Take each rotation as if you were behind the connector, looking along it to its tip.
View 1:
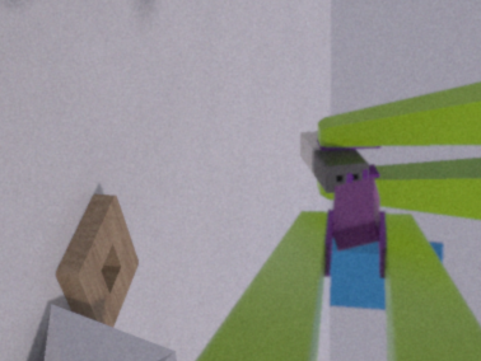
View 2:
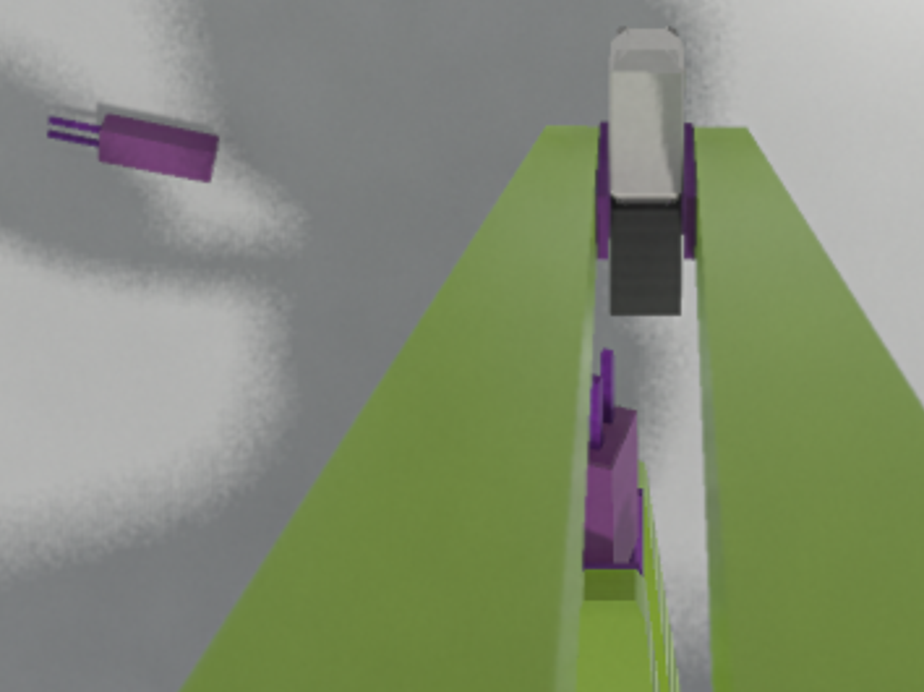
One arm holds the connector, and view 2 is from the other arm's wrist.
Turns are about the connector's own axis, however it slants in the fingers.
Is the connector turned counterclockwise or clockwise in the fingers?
Counterclockwise
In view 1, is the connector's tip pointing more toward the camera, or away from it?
Away
